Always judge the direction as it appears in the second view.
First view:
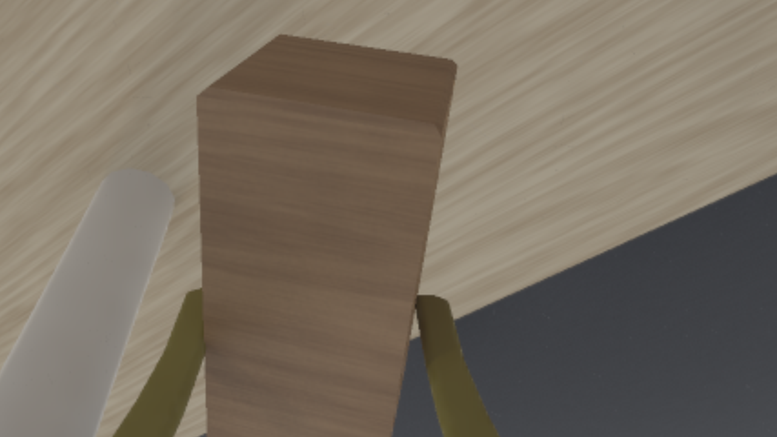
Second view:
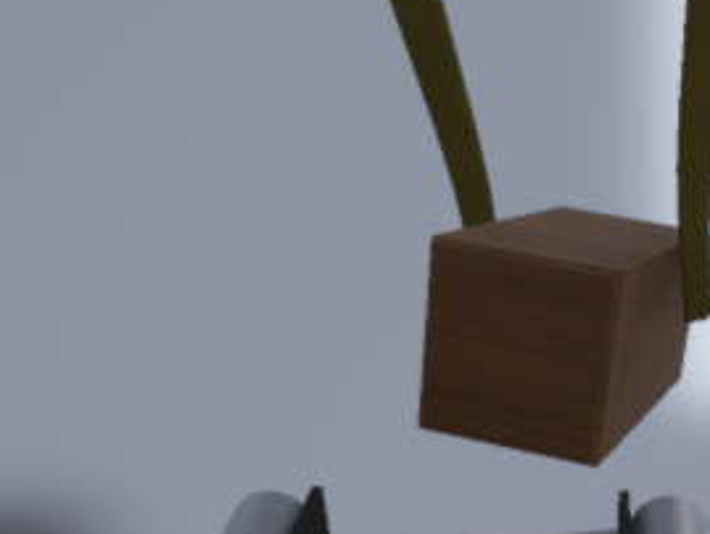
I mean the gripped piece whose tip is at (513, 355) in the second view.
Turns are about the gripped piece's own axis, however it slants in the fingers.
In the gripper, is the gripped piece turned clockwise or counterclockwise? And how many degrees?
13° clockwise
